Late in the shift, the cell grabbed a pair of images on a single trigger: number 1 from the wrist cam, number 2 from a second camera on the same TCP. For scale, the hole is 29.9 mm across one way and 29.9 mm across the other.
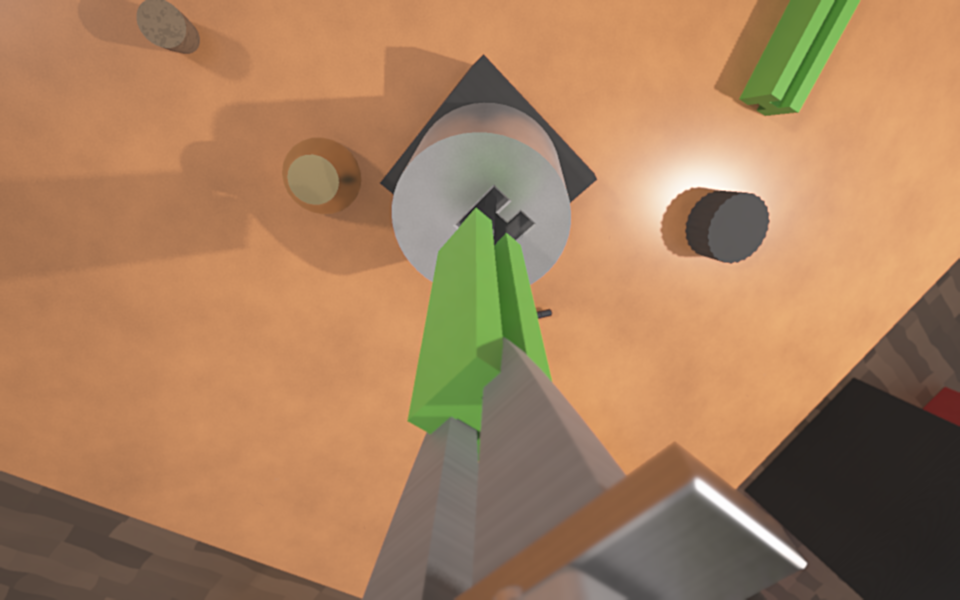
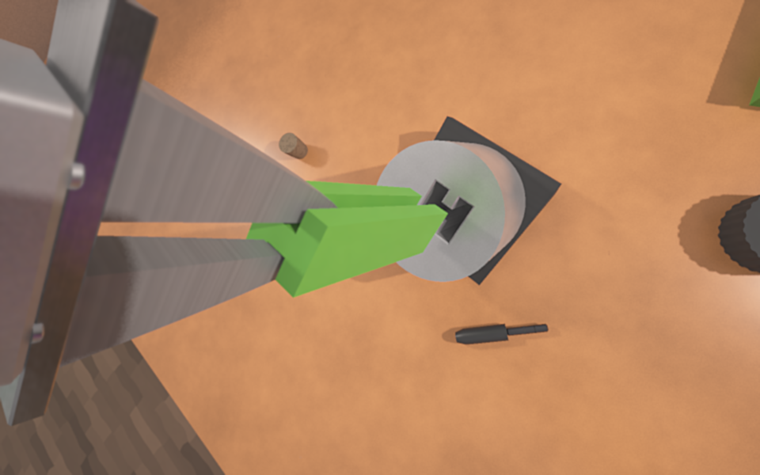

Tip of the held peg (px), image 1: (479, 248)
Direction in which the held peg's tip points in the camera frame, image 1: [-0.01, -0.51, 0.86]
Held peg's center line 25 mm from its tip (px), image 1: (479, 271)
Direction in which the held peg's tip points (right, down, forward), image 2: [0.50, -0.10, 0.86]
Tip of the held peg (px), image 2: (416, 220)
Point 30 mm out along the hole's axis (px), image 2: (421, 219)

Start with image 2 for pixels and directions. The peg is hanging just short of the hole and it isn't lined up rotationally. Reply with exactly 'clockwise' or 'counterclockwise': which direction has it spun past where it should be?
counterclockwise

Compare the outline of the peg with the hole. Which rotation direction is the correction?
Clockwise
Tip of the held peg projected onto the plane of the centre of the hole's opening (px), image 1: (482, 225)

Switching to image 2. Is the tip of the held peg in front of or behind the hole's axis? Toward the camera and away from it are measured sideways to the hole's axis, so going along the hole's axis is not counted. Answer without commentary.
Behind

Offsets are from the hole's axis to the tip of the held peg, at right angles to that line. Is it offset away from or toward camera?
Away
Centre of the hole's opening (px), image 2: (441, 212)

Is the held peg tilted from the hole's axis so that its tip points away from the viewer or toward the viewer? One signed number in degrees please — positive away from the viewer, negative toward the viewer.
5

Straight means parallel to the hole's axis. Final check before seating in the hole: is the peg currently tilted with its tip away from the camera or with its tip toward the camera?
It is tilted with its tip 5° away from the camera.
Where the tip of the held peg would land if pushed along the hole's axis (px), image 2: (432, 214)
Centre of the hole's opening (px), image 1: (494, 225)

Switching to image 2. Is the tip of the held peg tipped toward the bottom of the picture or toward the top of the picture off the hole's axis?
Down
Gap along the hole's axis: 24.2 mm
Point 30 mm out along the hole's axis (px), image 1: (492, 253)
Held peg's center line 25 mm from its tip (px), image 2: (397, 222)

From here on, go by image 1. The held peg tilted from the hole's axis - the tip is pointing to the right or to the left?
Left

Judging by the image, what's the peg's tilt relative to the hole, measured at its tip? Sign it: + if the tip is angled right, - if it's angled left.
-4°
